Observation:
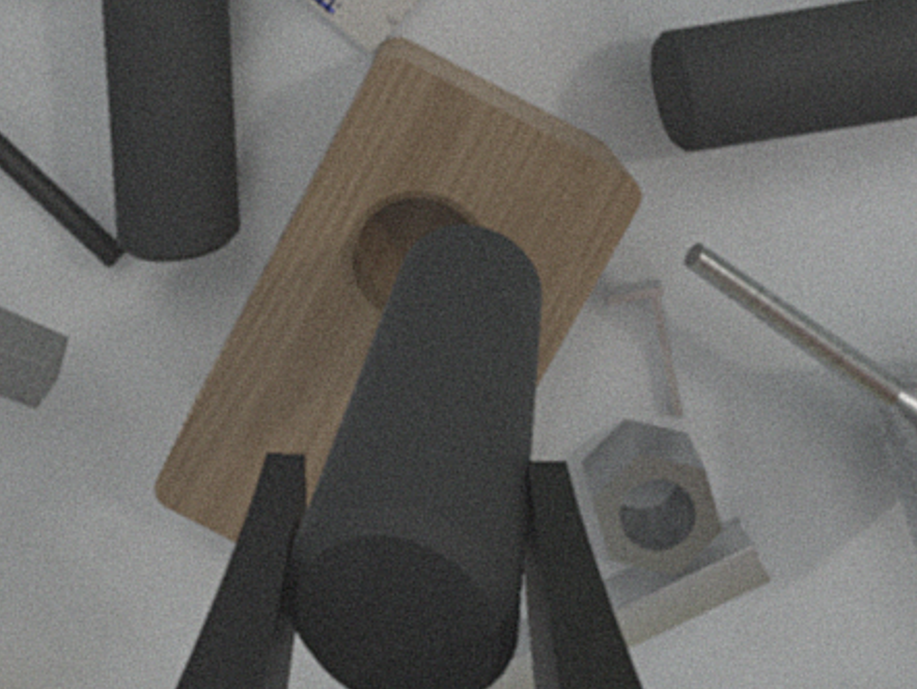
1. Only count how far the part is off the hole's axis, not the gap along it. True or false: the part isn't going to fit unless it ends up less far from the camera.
False
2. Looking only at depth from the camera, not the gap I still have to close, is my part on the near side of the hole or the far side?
It's on the near side.
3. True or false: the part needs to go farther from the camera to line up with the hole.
True
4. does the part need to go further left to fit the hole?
yes
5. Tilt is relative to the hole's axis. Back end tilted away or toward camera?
away
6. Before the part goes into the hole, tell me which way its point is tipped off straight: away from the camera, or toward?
Toward
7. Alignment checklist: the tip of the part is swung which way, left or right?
right
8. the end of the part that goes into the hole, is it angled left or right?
right
